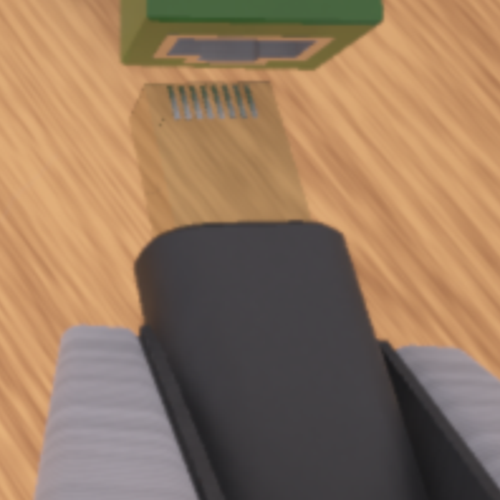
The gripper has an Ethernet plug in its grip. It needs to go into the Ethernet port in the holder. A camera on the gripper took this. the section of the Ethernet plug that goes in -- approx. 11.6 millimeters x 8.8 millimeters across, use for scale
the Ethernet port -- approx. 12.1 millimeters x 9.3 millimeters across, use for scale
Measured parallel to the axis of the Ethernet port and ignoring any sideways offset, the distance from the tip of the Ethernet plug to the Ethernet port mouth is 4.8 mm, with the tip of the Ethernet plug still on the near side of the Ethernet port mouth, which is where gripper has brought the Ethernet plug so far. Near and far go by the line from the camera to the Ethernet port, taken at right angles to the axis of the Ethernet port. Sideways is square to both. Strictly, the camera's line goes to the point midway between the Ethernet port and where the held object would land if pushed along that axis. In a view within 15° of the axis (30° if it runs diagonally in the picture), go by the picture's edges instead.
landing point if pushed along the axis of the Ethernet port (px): (195, 49)
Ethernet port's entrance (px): (238, 47)
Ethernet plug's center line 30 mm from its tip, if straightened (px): (207, 435)

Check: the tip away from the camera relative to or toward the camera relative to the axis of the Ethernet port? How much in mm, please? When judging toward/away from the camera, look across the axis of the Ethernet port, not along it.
away, 0.2 mm
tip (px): (197, 99)

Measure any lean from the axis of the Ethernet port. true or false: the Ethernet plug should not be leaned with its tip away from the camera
true

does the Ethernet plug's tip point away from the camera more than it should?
yes

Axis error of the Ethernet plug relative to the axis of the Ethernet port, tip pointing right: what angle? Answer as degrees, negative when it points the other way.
-11

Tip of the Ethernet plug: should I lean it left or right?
Right.

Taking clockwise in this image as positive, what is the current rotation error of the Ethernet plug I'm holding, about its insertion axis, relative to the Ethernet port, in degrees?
+7°

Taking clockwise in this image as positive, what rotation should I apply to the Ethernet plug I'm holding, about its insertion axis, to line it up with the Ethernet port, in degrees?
-7°
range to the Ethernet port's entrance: 10.7 cm
